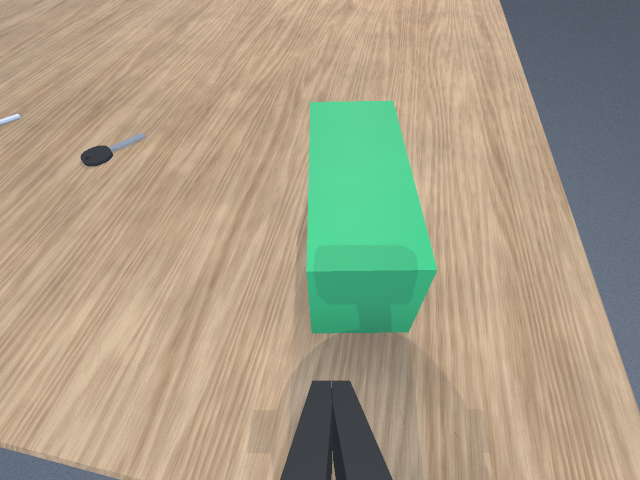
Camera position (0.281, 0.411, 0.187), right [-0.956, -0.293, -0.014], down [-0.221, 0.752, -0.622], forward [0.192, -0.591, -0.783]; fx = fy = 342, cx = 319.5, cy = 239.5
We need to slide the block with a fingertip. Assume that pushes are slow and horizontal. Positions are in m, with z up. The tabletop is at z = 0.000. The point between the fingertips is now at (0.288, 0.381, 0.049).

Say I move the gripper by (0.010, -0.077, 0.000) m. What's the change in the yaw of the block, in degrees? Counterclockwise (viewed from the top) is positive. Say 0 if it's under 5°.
0
